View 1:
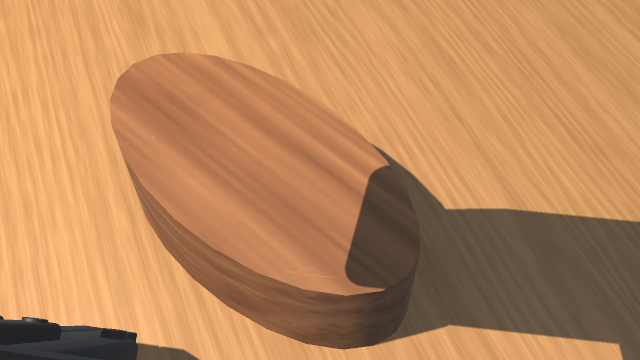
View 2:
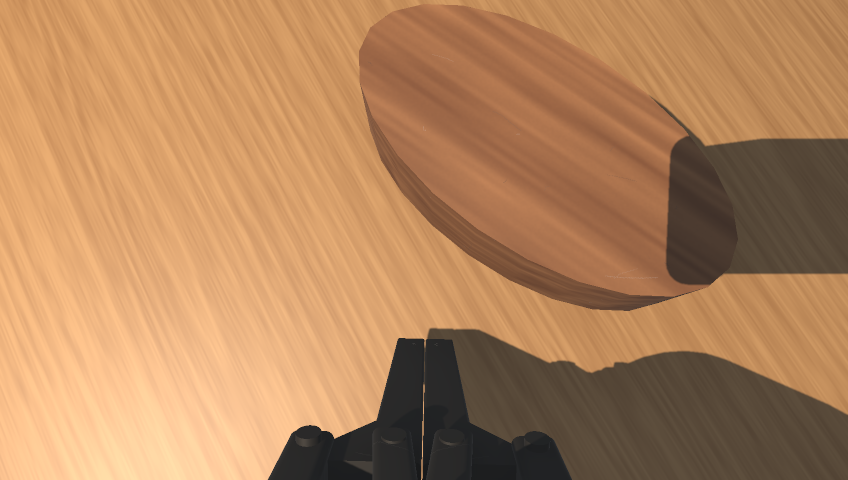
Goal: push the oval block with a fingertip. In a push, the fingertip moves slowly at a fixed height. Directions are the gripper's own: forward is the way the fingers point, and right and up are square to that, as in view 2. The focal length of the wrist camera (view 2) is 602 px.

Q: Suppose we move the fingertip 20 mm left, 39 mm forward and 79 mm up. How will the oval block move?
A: It slides, and turns clockwise by about 15° (seen from above).

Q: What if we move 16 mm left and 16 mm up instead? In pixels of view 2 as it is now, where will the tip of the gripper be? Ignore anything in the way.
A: (365, 307)

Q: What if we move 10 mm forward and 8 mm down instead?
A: (424, 374)
